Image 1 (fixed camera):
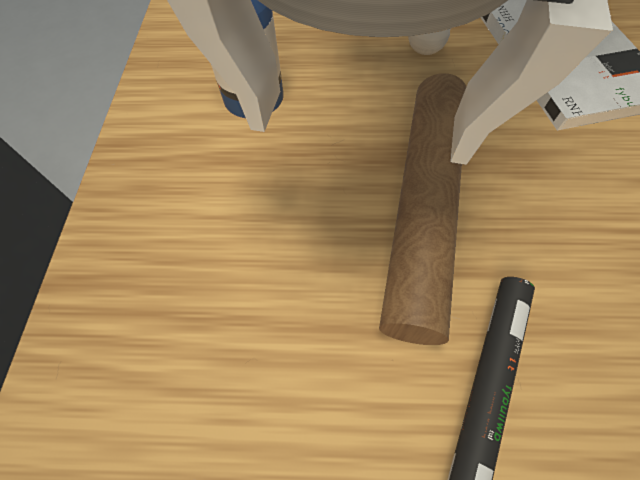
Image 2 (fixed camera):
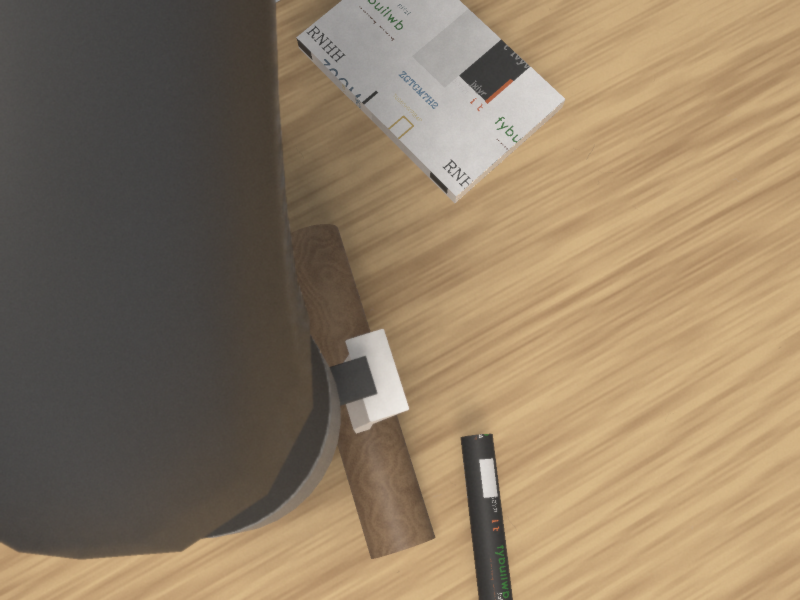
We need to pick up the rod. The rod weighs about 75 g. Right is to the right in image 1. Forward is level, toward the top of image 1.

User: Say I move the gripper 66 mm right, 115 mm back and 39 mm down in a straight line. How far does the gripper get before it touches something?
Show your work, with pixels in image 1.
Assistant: Path of the gripper's tip: (360, 124) to (554, 444)
Height above the table: 77 mm to 38 mm
Nothing is in the way.
Answer: All the way
